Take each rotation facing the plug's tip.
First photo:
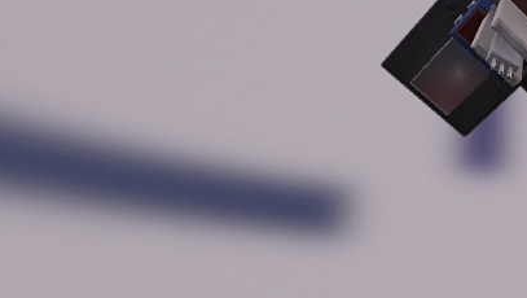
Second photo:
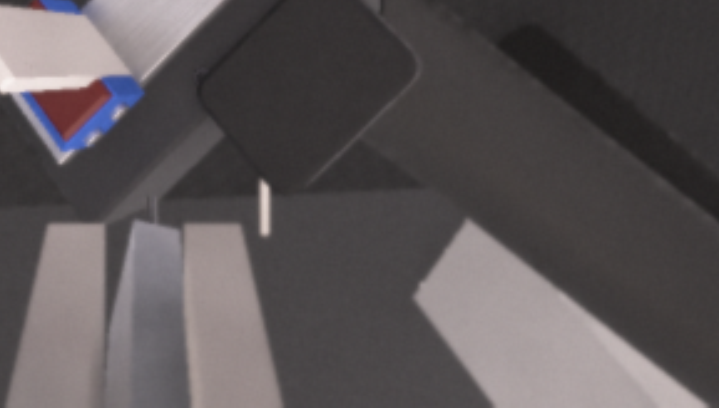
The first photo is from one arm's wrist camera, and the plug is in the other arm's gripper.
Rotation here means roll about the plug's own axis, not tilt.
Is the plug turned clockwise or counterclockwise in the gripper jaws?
counterclockwise

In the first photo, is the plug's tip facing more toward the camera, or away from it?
toward
